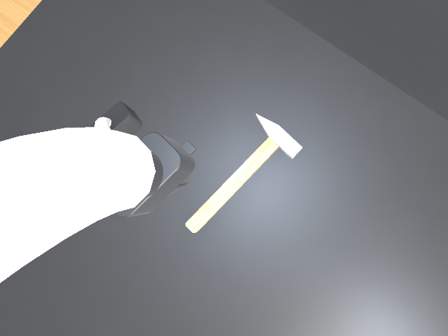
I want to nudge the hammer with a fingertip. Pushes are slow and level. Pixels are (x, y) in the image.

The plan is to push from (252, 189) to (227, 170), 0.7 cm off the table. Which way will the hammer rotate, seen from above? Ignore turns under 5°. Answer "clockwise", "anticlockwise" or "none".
clockwise
